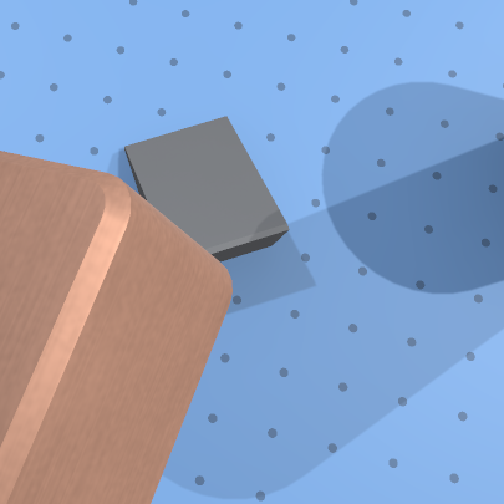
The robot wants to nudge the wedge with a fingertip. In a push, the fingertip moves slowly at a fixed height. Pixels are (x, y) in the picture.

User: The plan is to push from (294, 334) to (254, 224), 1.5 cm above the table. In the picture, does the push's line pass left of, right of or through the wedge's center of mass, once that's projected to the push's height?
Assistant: Right of it

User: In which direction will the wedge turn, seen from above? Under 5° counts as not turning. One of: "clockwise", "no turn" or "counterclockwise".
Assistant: counterclockwise
